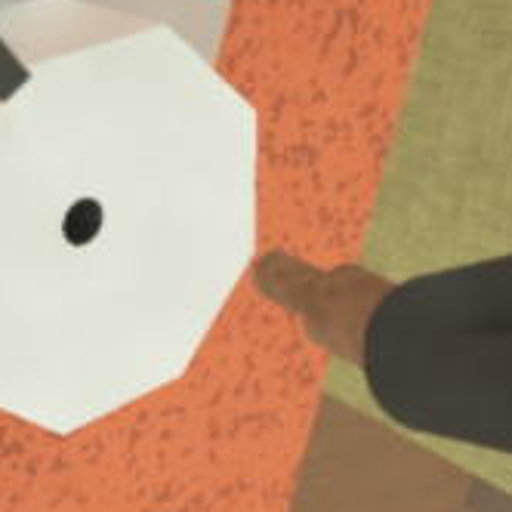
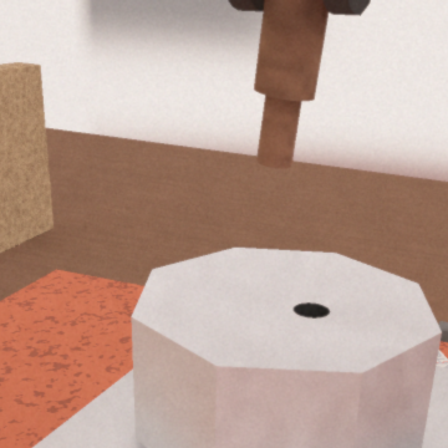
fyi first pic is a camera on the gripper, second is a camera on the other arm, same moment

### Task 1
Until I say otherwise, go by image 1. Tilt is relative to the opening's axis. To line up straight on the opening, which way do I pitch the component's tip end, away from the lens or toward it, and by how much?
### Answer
Toward the lens, 5.7°

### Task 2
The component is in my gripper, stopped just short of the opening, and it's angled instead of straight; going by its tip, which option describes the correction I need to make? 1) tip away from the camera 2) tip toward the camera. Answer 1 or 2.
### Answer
2

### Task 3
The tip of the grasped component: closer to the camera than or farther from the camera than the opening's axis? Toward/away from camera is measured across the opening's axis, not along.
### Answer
Farther
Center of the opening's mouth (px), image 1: [83, 221]
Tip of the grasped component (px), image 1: [269, 272]
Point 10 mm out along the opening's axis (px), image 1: [134, 248]
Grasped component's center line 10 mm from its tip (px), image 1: [332, 303]
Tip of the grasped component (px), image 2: [274, 163]
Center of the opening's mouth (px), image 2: [311, 310]
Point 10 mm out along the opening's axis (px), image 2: [316, 254]
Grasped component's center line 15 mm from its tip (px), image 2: [288, 62]
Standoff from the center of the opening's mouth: 2.43 cm
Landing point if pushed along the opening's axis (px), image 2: [266, 306]
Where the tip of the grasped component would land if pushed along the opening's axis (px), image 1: [132, 207]
